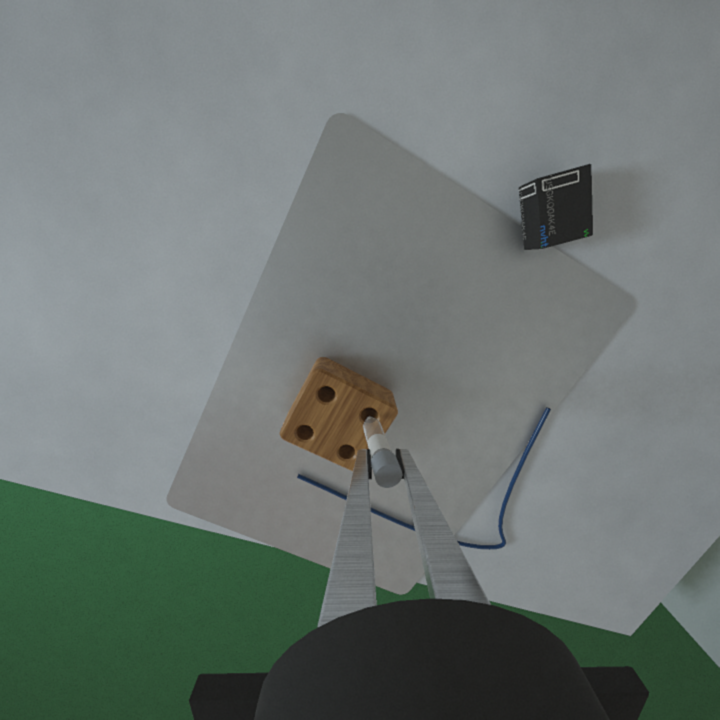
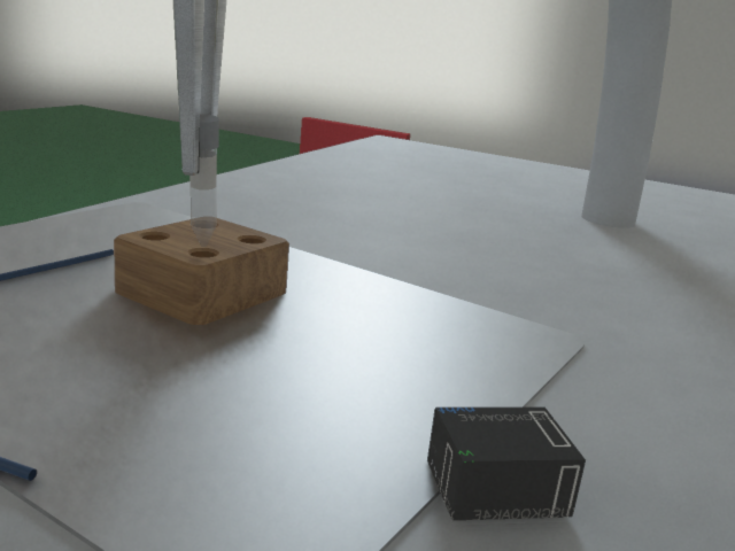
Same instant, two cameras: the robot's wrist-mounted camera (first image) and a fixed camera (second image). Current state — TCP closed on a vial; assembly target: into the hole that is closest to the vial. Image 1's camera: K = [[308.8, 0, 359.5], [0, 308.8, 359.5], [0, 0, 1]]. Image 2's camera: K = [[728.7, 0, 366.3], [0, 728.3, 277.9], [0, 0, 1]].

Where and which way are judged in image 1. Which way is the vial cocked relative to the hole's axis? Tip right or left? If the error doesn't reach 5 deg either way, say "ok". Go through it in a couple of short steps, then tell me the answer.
Tip at (369, 418)
50 mm back along its center line: (383, 460)
If it were straight, that would be at (373, 461)
The difference has a component of 10.3 px right
At about 1.78 px/mm, that's 10.3 / 1.78 = 5.8 mm
Its rear end leans asin(5.8 / 50) = 7° that way, so its tip points left
=> Left
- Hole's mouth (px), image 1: (369, 416)
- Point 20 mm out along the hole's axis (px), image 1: (370, 430)
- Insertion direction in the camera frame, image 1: [-0.01, -0.30, 0.95]
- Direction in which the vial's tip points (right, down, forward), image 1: [-0.13, -0.30, 0.95]
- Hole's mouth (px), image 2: (203, 252)
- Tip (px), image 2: (203, 245)
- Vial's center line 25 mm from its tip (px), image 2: (203, 197)
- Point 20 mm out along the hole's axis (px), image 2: (204, 213)
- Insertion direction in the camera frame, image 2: [-0.10, 0.94, 0.33]
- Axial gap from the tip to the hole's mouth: 3.5 mm
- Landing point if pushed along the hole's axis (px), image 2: (203, 252)
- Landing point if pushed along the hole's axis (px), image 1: (369, 416)
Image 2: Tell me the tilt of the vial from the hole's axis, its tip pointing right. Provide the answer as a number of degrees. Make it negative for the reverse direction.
2
